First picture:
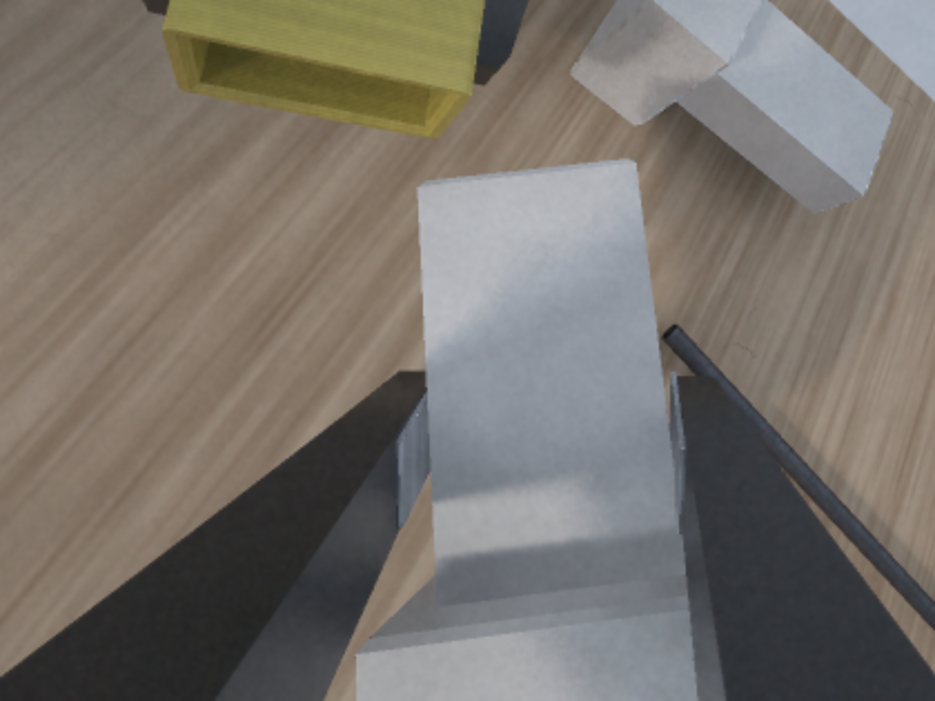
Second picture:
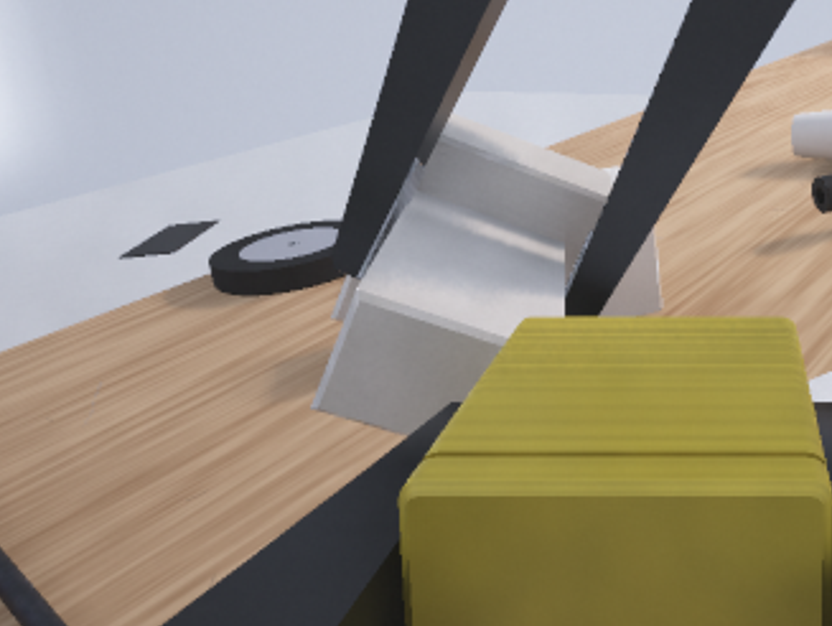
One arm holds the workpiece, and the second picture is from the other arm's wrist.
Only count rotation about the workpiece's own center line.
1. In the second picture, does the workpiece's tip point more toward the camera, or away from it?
Toward
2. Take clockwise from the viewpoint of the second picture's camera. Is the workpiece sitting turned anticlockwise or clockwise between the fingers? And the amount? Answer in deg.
0 degrees
